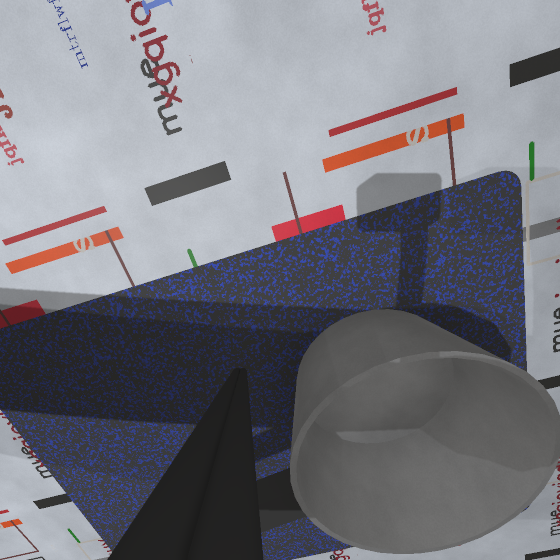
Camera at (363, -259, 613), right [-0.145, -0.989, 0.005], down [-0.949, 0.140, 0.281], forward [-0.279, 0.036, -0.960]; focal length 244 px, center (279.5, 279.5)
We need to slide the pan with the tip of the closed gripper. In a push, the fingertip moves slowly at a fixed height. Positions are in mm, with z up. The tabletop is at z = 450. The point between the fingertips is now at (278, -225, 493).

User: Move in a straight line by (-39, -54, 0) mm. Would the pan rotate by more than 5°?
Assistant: No.
